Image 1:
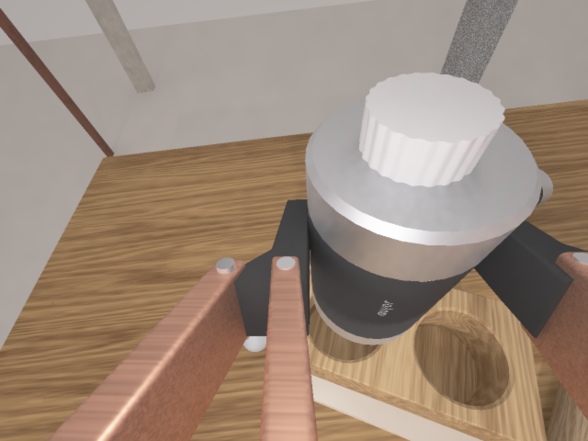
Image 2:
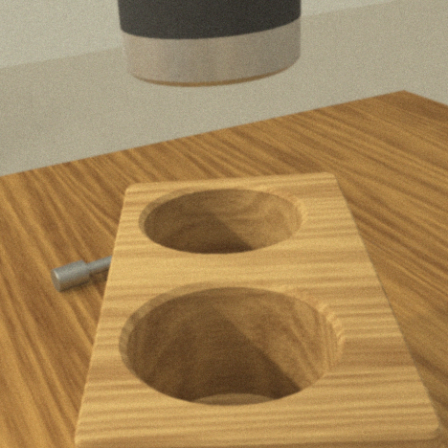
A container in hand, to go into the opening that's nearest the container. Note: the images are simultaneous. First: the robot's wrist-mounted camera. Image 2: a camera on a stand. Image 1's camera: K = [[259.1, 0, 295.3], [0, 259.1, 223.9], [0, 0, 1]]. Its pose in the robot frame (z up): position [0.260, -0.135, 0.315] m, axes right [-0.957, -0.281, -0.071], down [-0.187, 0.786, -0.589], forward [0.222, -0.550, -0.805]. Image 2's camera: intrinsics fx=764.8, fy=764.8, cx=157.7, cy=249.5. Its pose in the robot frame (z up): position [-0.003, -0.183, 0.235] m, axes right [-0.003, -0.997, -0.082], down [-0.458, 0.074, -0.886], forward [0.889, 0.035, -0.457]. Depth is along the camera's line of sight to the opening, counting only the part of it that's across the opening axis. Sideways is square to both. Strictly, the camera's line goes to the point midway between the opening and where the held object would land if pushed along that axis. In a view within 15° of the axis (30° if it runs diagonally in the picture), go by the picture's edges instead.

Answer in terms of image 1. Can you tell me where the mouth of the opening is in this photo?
[344, 316]
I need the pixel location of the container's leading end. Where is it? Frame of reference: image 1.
[363, 290]
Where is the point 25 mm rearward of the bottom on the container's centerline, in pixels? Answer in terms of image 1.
[370, 270]
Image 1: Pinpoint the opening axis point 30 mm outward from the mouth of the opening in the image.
[348, 302]
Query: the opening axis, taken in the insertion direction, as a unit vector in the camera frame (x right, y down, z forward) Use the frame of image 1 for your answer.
[0.07, 0.59, 0.81]
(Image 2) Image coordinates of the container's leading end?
[211, 64]
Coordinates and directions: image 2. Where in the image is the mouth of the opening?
[222, 214]
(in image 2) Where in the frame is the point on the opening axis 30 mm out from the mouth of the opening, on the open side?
[218, 137]
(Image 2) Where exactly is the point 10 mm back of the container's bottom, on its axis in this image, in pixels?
[210, 33]
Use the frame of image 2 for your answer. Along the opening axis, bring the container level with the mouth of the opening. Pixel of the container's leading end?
[219, 222]
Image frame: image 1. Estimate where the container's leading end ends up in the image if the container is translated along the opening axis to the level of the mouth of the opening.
[352, 320]
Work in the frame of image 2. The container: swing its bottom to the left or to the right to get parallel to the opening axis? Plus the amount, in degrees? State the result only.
0°
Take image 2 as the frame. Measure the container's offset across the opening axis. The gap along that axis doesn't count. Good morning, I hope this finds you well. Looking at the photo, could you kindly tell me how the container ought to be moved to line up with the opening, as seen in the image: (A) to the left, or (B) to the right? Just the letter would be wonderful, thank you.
B
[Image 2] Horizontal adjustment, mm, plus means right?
1.0 mm
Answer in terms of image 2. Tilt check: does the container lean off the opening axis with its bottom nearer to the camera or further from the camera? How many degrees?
0°
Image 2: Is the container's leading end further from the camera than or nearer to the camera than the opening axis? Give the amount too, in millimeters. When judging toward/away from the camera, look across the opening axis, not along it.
6.1 mm nearer
